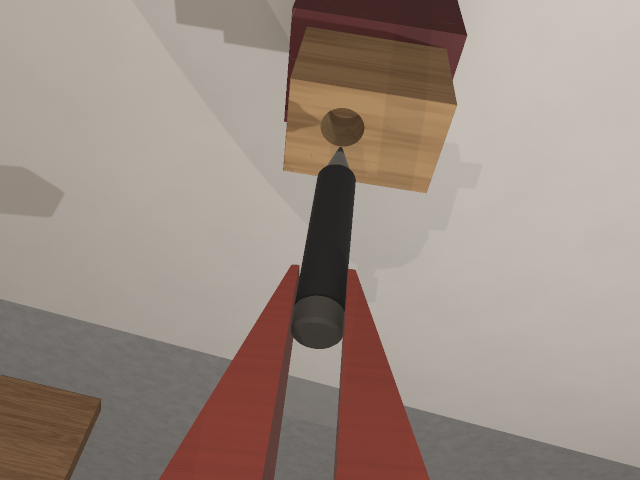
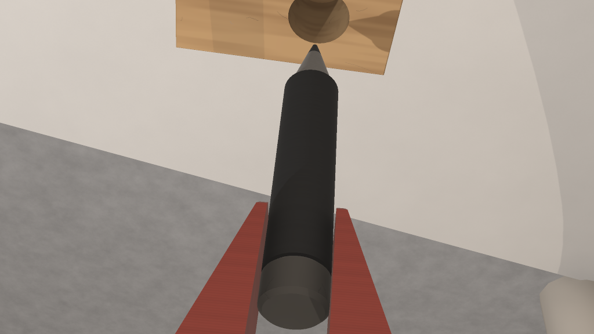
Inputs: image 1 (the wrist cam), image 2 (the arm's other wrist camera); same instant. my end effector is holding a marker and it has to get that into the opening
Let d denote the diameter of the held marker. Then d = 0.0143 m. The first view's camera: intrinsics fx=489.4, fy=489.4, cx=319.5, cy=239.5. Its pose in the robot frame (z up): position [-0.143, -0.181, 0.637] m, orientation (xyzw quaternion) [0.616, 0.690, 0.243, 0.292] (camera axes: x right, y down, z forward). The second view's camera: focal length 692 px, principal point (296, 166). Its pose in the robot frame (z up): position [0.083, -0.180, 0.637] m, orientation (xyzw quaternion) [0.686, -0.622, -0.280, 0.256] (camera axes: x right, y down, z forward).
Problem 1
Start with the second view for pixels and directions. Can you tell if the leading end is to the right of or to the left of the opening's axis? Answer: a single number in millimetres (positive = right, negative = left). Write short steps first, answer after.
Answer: Leading end at (314, 46), opening at (318, 17)
Gap along the axis ≈ 15.3 mm
Pushed straight in, it lands at (317, 17)
Its miss has a component of 1.4 px left
Scale that way ≈ 3.3 px/mm
Offset = 1.4 / 3.3 = 0.4 mm
Final answer: -0.4
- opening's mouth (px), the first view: (342, 127)
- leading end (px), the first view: (340, 148)
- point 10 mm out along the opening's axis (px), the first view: (340, 140)
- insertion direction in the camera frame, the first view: [0.10, -0.69, 0.71]
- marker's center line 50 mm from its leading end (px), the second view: (305, 168)
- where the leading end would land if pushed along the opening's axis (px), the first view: (343, 128)
